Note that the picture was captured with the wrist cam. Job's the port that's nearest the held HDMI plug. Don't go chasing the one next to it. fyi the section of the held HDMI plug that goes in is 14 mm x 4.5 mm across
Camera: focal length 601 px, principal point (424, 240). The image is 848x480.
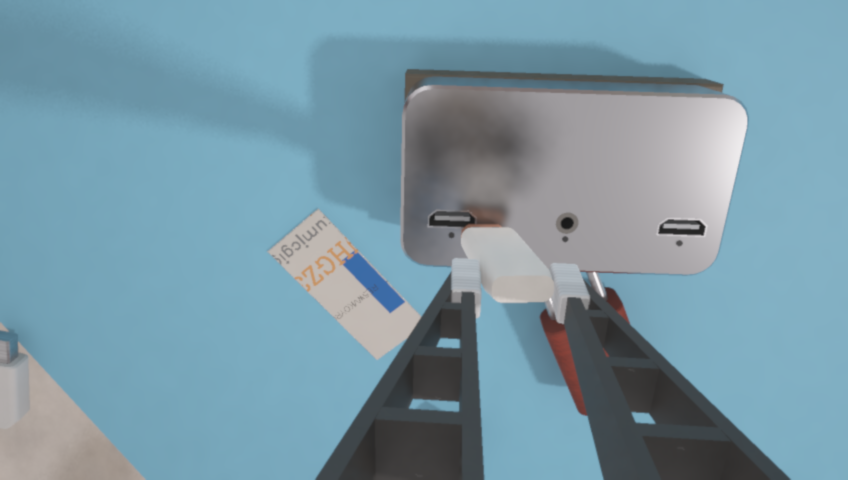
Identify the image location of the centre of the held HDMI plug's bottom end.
(483, 231)

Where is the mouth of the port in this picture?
(452, 219)

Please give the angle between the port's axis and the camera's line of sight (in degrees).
20

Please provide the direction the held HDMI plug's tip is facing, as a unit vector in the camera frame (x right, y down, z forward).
[-0.09, -0.29, 0.95]

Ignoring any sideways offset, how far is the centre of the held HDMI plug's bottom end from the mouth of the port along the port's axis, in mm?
3 mm

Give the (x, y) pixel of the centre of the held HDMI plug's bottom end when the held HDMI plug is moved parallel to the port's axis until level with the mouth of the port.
(482, 228)

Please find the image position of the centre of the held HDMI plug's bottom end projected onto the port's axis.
(452, 221)

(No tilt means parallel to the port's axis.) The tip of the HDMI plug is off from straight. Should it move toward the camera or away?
toward

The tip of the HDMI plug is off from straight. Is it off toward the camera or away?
away

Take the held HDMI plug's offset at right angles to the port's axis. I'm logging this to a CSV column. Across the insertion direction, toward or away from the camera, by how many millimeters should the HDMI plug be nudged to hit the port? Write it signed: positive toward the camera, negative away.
4

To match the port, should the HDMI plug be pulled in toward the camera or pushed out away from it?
Pulled in
